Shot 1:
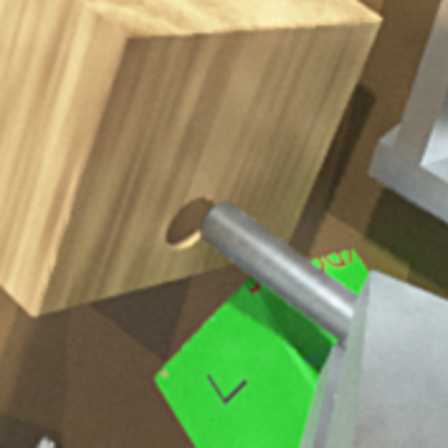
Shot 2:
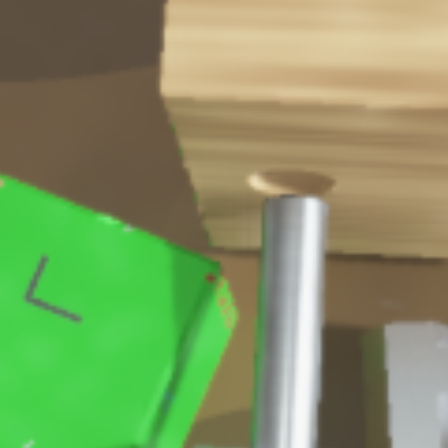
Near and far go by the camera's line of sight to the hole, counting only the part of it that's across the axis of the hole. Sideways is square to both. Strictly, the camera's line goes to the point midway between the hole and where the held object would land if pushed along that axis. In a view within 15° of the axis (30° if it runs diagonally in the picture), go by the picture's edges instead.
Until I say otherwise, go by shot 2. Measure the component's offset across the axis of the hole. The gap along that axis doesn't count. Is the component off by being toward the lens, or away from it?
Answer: Away from the lens, 4.0 mm.
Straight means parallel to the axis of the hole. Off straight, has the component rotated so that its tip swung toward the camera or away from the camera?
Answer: Toward the camera
